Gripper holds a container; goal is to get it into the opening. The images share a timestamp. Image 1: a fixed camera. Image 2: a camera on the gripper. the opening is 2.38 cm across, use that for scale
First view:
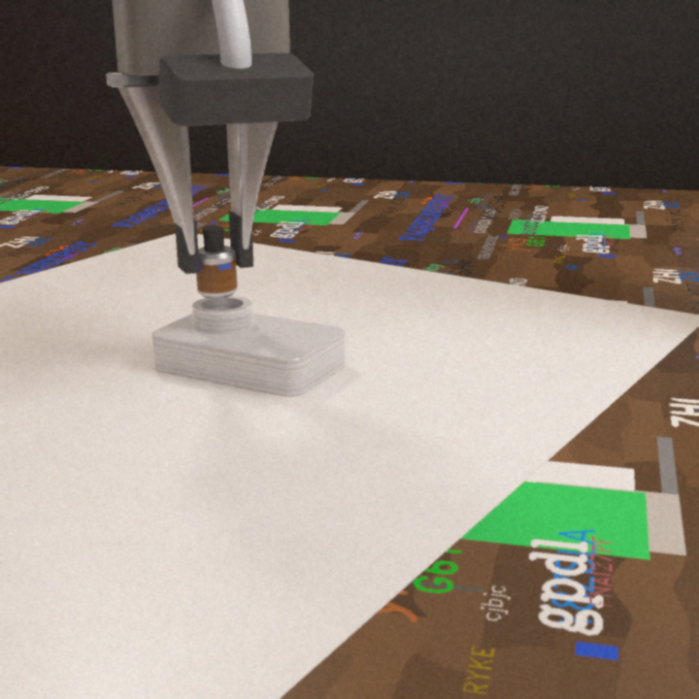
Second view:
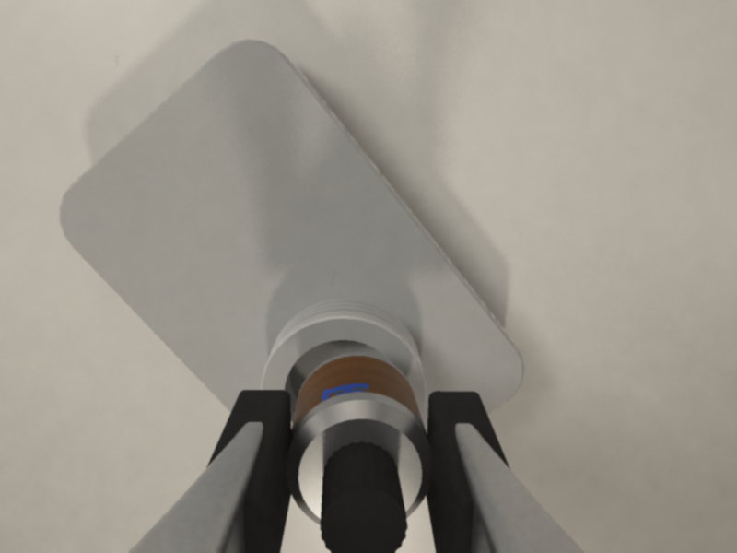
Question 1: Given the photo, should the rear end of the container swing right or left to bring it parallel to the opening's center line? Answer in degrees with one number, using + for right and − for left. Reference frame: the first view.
1

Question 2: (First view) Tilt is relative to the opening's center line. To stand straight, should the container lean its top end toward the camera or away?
away

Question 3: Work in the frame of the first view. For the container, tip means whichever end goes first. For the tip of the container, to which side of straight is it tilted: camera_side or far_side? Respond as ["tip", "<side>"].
["tip", "far_side"]

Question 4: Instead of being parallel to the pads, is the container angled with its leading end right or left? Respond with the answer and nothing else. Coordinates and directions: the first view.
right

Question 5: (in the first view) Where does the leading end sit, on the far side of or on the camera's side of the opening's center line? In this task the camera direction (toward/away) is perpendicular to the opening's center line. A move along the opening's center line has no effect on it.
camera's side

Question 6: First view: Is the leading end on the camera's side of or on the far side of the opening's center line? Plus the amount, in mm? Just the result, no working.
camera's side, 2.0 mm

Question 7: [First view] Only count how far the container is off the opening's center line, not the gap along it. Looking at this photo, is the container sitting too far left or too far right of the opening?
It's sitting too far left.

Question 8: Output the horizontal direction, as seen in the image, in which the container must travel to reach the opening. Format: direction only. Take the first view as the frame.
right

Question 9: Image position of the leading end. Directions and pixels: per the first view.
(217, 293)

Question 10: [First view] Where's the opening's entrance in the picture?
(222, 303)

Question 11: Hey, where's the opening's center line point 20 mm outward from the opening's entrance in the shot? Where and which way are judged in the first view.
(220, 268)

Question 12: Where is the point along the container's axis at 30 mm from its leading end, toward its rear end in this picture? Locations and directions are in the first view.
(213, 240)

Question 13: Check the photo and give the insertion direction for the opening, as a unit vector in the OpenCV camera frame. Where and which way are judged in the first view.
[0.01, 0.94, 0.33]

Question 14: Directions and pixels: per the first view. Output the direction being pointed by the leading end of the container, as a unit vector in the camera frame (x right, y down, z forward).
[0.03, 0.92, 0.38]

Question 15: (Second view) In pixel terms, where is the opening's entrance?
(343, 396)

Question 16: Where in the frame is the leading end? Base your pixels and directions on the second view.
(355, 405)

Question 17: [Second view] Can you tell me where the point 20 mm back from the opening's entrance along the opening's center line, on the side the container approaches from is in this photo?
(339, 449)

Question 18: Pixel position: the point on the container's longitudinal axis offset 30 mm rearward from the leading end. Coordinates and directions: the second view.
(361, 496)

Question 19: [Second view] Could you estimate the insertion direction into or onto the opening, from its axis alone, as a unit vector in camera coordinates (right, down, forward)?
[-0.01, -0.25, 0.97]

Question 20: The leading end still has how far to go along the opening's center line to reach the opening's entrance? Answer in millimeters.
6.8 mm

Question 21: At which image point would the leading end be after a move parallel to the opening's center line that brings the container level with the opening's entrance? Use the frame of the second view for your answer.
(356, 389)

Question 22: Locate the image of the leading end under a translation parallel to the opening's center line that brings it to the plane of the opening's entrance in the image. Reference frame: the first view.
(218, 305)
